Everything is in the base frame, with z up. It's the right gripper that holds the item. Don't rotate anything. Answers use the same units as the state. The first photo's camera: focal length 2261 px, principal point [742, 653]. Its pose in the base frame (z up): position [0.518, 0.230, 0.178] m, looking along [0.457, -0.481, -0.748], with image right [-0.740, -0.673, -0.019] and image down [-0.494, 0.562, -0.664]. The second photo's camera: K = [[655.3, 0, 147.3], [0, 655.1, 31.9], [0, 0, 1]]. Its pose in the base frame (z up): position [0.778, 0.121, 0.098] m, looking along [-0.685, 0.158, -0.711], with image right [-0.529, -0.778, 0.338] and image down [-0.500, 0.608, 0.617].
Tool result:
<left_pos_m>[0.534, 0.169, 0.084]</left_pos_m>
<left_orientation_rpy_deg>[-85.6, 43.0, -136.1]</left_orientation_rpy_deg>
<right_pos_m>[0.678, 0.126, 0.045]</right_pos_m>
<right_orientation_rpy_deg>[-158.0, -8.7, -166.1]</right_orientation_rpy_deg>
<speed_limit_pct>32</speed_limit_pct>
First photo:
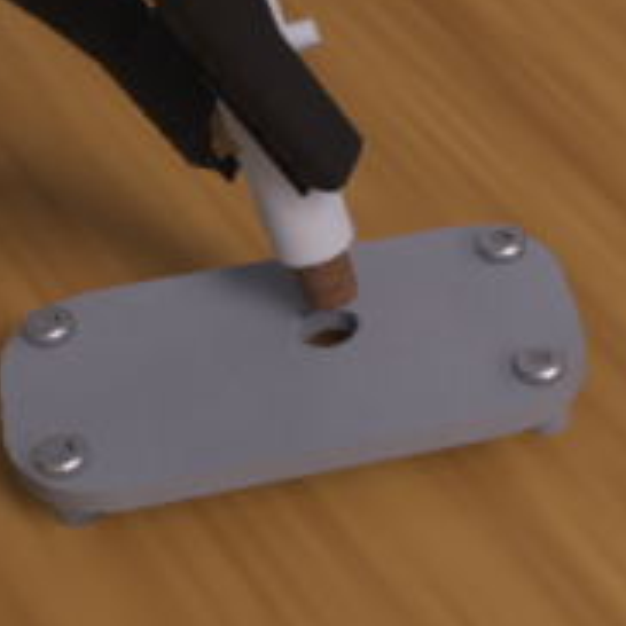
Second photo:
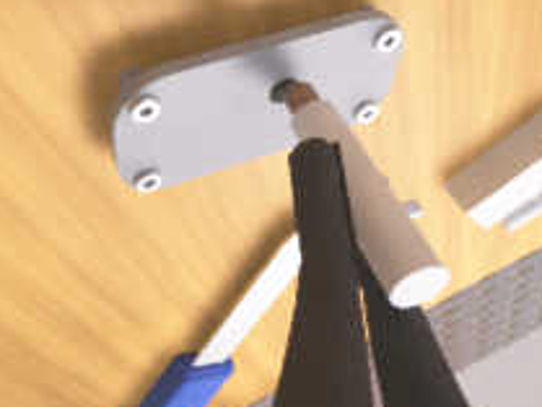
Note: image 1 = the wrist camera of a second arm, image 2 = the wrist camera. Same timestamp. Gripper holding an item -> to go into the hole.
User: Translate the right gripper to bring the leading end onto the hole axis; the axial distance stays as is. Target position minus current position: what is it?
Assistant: [-0.001, 0.002, 0.000]
